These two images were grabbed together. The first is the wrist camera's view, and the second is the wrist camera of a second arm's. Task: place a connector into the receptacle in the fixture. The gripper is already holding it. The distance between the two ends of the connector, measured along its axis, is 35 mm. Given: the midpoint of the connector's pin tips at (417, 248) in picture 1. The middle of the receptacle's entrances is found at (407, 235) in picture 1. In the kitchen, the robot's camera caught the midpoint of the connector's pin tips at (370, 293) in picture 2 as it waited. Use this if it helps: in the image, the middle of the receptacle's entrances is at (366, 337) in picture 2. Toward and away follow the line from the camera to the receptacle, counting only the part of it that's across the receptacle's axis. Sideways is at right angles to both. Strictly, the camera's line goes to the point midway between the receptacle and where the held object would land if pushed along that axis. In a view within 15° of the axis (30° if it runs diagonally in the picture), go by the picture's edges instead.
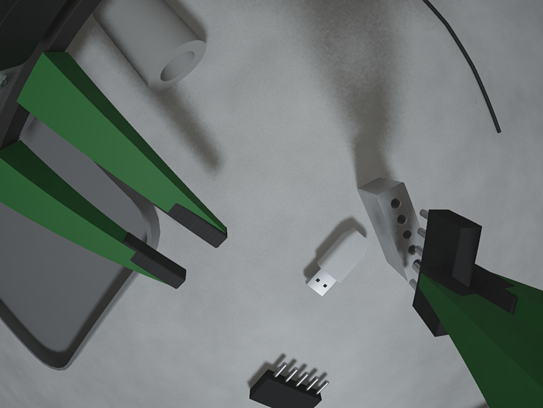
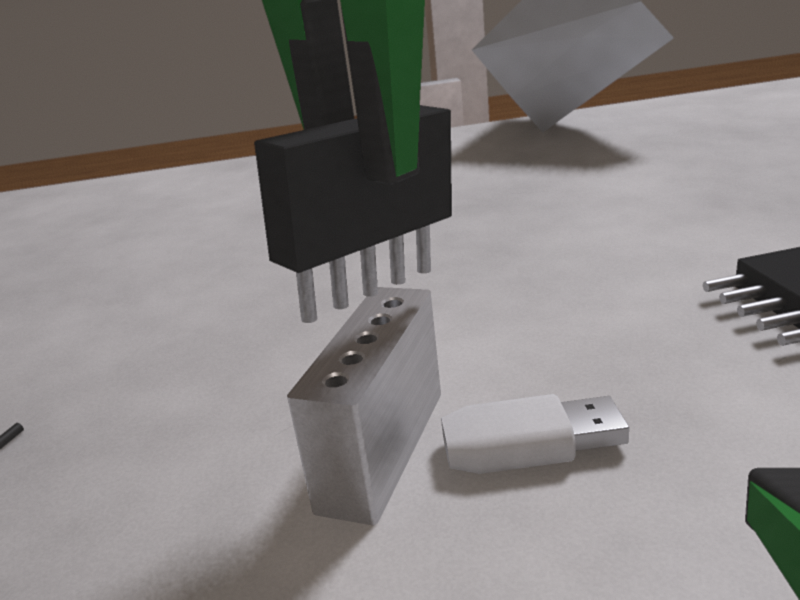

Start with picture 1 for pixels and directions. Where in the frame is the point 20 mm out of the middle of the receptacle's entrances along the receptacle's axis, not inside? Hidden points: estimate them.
(428, 247)

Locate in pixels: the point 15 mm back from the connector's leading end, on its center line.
(433, 262)

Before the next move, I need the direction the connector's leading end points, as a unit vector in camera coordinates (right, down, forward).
[0.02, -0.22, 0.97]

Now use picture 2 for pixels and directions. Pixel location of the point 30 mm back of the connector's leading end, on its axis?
(361, 150)

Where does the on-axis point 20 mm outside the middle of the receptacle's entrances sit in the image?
(353, 249)

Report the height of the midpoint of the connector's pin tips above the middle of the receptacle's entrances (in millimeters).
8.2 mm

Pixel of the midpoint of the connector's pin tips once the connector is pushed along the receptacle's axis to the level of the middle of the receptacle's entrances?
(375, 327)

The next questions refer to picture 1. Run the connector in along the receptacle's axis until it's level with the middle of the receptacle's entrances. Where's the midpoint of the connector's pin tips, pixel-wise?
(409, 243)

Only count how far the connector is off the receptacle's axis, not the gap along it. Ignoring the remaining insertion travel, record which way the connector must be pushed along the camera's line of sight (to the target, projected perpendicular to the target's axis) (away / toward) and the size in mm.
Toward, 3.3 mm

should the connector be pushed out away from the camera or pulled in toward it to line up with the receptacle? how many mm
pulled in toward the camera, 3.3 mm

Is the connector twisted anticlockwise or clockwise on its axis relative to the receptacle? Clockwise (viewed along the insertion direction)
clockwise

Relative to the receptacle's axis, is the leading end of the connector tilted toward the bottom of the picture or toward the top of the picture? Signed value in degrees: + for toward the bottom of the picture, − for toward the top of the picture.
-4

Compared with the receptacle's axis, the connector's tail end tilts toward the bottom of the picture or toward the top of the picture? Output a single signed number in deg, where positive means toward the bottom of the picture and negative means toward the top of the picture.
4

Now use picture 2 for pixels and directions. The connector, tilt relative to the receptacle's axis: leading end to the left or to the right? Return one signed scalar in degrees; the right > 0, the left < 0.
-4

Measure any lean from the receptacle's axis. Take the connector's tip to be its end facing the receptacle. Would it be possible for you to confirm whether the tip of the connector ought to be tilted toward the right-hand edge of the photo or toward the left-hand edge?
It ought to be tilted toward the right-hand edge.
